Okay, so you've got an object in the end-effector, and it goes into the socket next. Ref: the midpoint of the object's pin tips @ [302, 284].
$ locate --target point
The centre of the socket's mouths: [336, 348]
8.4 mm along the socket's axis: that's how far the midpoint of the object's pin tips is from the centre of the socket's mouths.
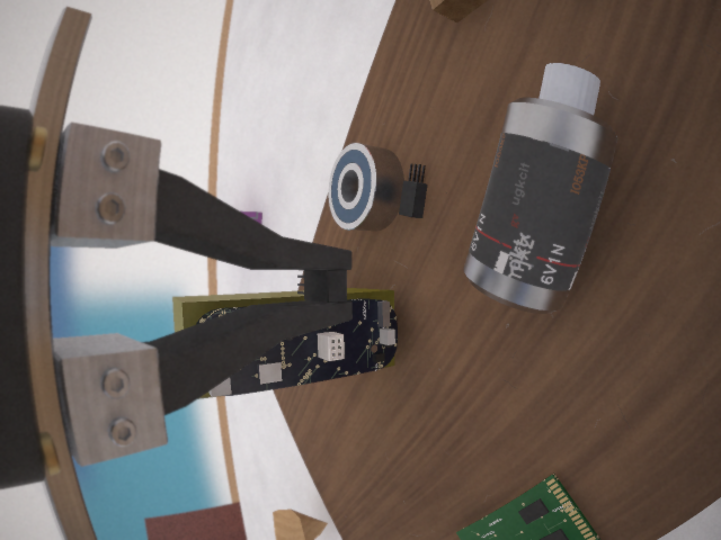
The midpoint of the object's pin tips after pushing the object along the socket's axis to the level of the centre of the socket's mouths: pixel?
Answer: [291, 283]
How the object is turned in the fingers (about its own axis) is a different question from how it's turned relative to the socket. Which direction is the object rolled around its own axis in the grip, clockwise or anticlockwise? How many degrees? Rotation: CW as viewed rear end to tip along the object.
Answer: 0.0°
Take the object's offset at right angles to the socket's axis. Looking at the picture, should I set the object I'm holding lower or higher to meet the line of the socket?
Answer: lower
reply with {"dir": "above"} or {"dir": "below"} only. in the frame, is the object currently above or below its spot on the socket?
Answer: {"dir": "above"}
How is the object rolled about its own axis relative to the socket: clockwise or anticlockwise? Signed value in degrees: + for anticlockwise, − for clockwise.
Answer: -1.2
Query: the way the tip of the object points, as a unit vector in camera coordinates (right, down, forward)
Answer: [-0.54, 0.01, 0.84]
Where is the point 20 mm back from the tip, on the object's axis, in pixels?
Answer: [333, 285]
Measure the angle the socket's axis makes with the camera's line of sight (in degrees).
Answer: 32.0°
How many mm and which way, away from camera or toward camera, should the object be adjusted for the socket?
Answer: 22.6 mm away from the camera.
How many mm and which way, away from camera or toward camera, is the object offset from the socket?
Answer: 22.6 mm toward the camera.
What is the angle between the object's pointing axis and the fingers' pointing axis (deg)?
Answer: 67.9°
